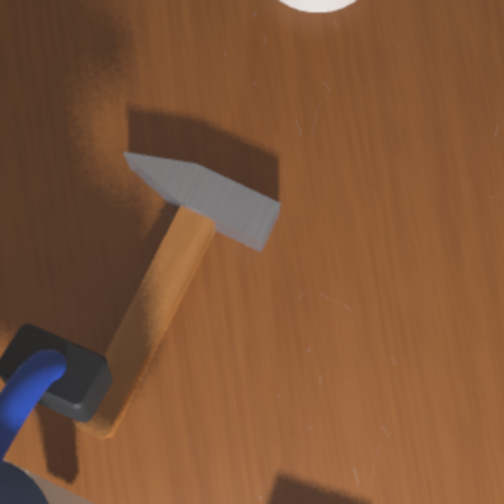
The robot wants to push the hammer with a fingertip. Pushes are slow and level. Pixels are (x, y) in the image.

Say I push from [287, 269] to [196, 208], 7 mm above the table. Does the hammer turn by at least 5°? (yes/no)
no
